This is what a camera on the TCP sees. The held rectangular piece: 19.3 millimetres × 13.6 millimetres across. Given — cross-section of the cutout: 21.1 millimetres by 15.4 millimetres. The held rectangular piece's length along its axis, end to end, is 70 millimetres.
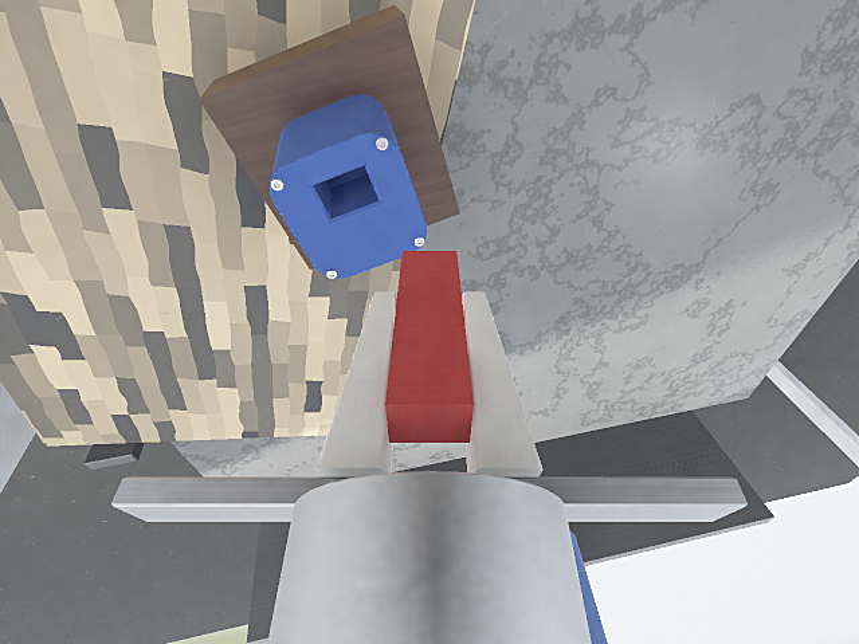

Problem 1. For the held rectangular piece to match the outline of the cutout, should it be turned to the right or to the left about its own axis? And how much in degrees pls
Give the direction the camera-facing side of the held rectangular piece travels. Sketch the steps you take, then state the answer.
Across its tip, its midline runs from (402, 267) to (456, 267)
Matched to the cutout, that would run from (404, 274) to (455, 260)
So it's rolled about 17° to the right
So: Left, 17°

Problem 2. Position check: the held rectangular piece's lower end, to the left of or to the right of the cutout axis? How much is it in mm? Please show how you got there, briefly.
Tip at (429, 267), cutout at (347, 194)
Gap along the axis ≈ 35.0 mm
Pushed straight in, it lands at (414, 220)
Its miss has a component of 60.0 px to the right
Scale that way ≈ 2.46 px/mm
Offset = 60.0 / 2.46 = 24.4 mm
So: Right, 24.4 mm

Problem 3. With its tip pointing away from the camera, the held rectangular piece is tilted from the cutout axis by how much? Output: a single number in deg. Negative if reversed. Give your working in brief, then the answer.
If it were straight, the held rectangular piece would be seen about 37° from end-on
It's seen about 30° from end-on
Its rear end leans 37 - 30 = 7° nearer to the camera, so its tip points further from the camera
So: 7

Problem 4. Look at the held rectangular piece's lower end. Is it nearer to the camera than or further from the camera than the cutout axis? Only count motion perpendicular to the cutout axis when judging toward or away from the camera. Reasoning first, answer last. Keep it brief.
Tip at (429, 267), cutout at (347, 194)
Gap along the axis ≈ 35.0 mm
Pushed straight in, it lands at (414, 220)
Its miss has a component of 38.1 px further from the camera
Scale that way ≈ 2.27 px/mm
Offset = 38.1 / 2.27 = 16.8 mm
So: Further

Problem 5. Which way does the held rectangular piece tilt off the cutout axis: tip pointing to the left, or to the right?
Right

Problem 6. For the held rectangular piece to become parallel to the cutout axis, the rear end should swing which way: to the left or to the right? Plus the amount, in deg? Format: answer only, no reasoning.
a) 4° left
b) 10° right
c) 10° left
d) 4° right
b

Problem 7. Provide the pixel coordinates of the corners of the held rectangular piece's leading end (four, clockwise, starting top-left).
(402, 250), (456, 250), (455, 283), (403, 283)

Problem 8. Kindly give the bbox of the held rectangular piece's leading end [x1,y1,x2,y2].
[402, 250, 456, 283]

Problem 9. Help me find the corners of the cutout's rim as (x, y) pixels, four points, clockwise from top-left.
(312, 186), (364, 166), (379, 201), (331, 220)

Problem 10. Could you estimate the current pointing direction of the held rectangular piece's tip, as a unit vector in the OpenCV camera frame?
[0.00, -0.61, 0.79]
